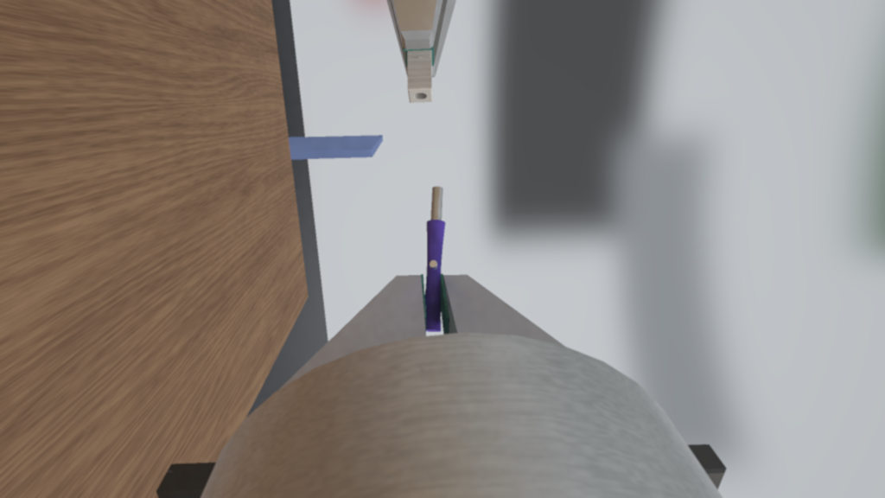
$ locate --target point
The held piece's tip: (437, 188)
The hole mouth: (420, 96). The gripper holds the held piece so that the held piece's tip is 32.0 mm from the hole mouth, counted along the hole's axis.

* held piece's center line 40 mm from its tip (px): (432, 304)
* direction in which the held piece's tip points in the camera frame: [0.04, -0.96, 0.29]
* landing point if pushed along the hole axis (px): (435, 109)
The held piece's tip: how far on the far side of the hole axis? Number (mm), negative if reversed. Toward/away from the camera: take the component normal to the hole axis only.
+7.4
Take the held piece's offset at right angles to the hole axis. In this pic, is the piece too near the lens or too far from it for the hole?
Too far
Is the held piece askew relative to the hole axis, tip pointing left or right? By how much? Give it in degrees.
right, 4 deg
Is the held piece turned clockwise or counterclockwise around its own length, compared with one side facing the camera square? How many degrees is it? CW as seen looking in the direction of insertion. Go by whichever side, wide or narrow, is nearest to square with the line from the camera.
Unclear from this view: probably between 27 deg clockwise and 7 deg counterclockwise. I'd look again from closer, or from another side.
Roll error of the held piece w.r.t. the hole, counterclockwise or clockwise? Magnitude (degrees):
Hard to tell from this view: probably between 22 deg clockwise and 12 deg counterclockwise. I'd look again from closer, or from another side.
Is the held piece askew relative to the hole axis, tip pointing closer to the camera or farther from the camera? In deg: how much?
closer, 3 deg
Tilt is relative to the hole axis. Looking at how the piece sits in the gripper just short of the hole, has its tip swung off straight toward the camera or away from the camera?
Its tip has swung 3° toward the camera.
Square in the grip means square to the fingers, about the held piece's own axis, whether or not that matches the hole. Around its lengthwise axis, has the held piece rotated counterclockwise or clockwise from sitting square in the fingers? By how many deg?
Can't tell exactly from this view: probably between 24 deg clockwise and 9 deg counterclockwise. A closer look or another angle would help.
